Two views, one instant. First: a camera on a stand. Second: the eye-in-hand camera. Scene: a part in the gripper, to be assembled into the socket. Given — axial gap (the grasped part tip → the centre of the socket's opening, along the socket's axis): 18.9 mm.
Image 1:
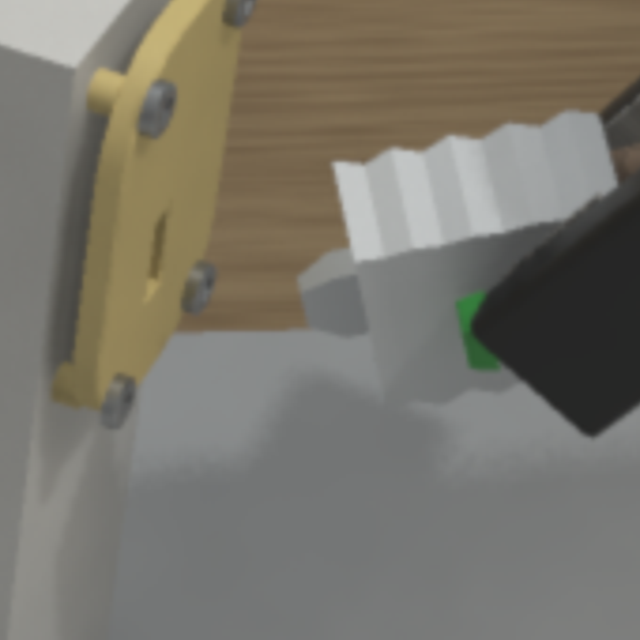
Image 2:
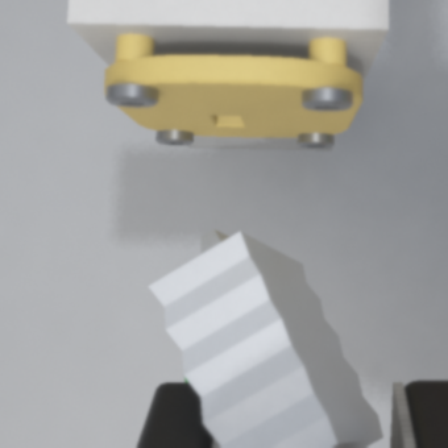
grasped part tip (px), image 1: (302, 302)
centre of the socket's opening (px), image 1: (158, 253)
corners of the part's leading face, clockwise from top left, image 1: (297, 277), (305, 312), (308, 327), (300, 293)
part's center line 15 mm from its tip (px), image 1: (429, 276)
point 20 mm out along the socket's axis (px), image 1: (314, 305)
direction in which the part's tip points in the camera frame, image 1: [-0.96, 0.21, 0.18]
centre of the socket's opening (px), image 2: (227, 121)
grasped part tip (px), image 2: (215, 236)
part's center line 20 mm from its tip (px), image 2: (267, 351)
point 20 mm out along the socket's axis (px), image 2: (223, 243)
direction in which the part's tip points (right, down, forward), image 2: [-0.43, -0.79, 0.44]
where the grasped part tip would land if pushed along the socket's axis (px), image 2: (219, 120)
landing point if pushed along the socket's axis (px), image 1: (155, 253)

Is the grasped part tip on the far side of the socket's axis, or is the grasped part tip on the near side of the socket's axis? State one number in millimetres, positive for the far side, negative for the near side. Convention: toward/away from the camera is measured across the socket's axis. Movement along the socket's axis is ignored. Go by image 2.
-0.7

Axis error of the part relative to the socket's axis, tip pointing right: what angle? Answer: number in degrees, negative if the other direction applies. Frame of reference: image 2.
-25

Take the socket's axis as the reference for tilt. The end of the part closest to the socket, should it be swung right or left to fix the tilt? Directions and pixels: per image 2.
It should be swung right.

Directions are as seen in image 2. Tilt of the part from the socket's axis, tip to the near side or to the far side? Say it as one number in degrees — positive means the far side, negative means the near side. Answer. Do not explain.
21

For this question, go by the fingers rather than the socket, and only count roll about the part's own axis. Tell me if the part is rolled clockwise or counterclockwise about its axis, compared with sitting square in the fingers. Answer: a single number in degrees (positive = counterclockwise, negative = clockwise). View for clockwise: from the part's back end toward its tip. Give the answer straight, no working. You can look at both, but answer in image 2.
20

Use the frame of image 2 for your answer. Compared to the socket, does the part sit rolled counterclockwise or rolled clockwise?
counterclockwise
